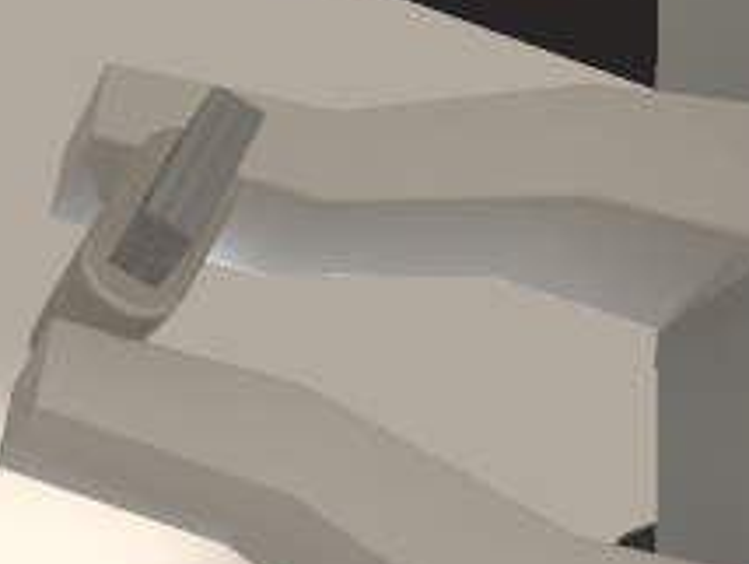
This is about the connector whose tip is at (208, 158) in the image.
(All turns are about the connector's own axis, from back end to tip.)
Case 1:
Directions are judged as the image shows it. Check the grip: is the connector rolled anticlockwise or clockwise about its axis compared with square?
clockwise
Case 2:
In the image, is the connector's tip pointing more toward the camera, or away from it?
toward
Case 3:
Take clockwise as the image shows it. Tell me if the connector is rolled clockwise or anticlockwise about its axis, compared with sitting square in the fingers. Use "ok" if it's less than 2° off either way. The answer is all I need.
clockwise
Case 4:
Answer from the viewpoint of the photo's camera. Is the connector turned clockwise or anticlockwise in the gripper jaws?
clockwise
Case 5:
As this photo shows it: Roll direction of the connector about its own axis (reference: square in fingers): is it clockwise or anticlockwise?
clockwise
